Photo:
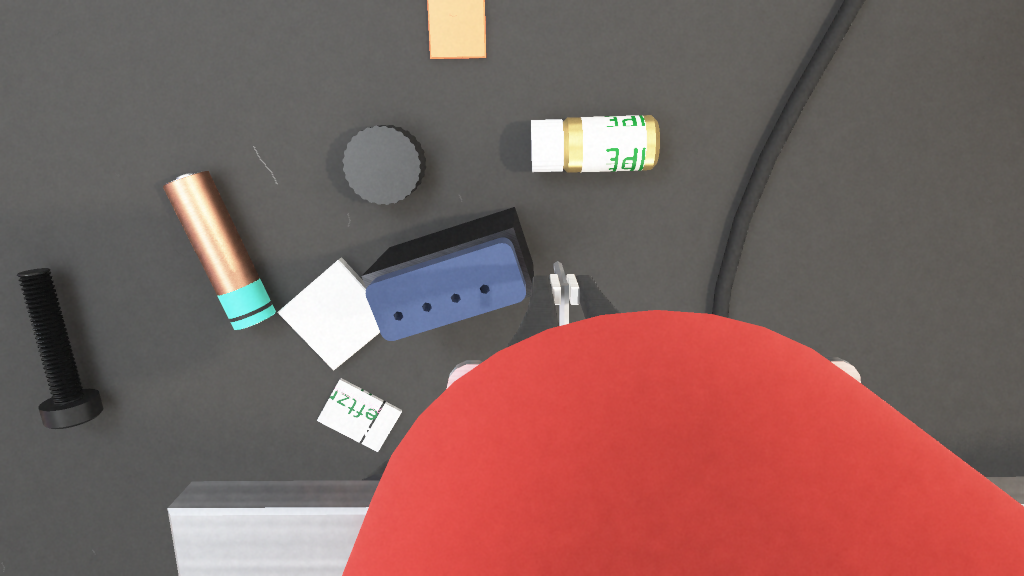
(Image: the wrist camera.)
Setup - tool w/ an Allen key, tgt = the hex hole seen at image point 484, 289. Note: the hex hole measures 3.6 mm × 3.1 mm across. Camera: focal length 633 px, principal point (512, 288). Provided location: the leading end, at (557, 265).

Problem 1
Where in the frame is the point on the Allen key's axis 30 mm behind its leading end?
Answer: (563, 288)
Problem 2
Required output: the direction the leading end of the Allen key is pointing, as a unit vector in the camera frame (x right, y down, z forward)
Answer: [0.01, -0.25, 0.97]
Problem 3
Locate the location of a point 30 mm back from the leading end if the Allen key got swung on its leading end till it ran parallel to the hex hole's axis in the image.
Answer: (563, 290)
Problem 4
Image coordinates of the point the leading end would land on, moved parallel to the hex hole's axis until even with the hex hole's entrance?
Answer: (557, 263)
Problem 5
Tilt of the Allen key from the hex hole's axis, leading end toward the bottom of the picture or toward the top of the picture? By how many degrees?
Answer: Down, 1°
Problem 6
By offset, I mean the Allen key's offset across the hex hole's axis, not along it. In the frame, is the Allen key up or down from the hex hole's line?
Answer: It's up from the line in the frame.
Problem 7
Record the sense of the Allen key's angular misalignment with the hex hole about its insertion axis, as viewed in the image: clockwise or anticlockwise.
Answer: clockwise
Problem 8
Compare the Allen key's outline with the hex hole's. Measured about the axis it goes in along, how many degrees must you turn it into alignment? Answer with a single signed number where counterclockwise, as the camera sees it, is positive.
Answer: +17 degrees
